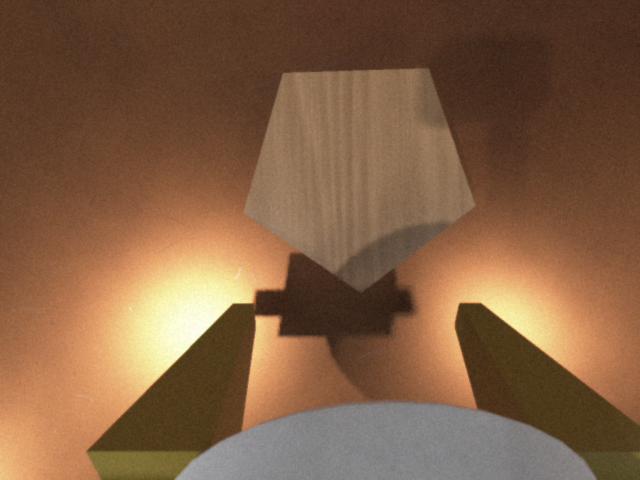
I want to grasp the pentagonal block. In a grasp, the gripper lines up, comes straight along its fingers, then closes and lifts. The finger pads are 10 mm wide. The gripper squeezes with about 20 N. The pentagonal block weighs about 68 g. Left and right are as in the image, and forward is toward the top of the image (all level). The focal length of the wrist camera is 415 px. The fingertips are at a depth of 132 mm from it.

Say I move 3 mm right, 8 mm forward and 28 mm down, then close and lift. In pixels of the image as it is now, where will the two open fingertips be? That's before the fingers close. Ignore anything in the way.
(273, 278) and (440, 278)

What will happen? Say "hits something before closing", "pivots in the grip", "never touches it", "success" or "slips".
slips

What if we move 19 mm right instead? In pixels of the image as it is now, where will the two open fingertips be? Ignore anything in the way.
(313, 314) and (515, 313)
